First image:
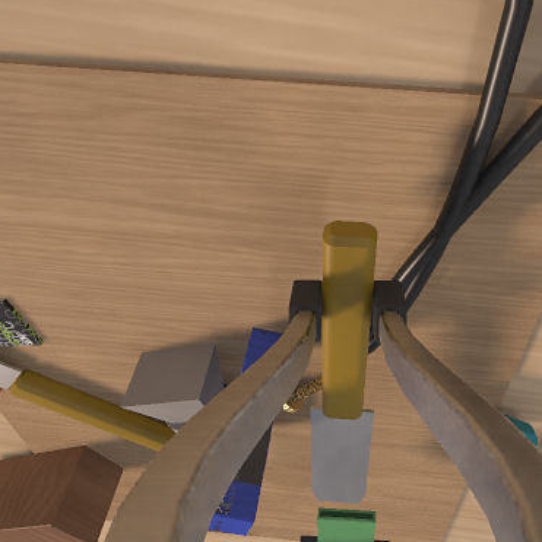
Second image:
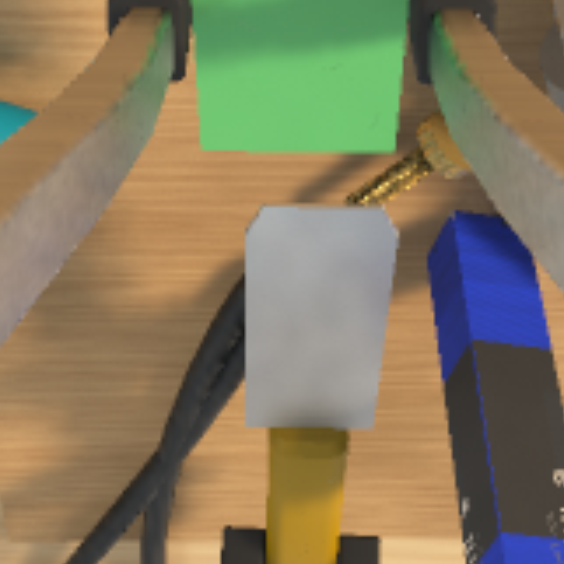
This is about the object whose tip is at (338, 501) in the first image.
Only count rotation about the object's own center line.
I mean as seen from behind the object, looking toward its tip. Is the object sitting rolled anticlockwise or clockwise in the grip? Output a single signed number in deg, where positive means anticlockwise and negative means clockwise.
-3
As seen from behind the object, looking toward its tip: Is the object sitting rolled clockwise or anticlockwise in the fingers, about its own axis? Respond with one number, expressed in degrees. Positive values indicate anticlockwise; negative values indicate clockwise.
-3
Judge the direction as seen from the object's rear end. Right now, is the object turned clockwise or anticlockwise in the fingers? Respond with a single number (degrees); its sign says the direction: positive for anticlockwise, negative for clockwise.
-3
